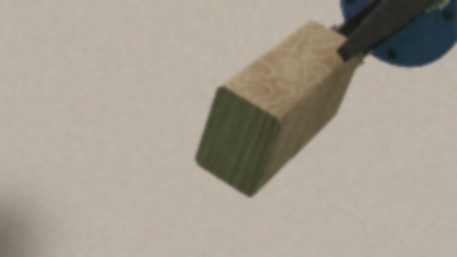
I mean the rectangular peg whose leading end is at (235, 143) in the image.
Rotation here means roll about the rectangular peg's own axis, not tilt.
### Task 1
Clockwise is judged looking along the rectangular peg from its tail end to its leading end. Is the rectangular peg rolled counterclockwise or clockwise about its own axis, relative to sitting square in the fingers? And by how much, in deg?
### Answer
27° clockwise
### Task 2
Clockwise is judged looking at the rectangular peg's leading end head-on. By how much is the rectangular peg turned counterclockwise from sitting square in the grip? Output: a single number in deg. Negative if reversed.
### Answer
+27
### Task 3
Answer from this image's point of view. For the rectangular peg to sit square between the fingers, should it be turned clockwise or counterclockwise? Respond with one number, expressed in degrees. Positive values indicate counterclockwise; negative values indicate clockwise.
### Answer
-27
